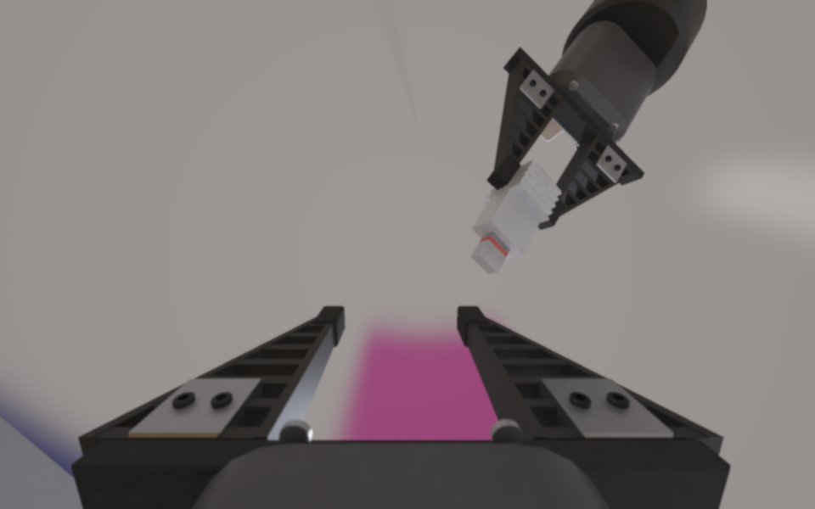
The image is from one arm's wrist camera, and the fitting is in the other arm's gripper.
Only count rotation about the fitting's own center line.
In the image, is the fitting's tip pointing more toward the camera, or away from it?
toward
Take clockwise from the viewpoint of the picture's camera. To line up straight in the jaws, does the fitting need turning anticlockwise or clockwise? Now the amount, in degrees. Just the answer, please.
6.6° anticlockwise
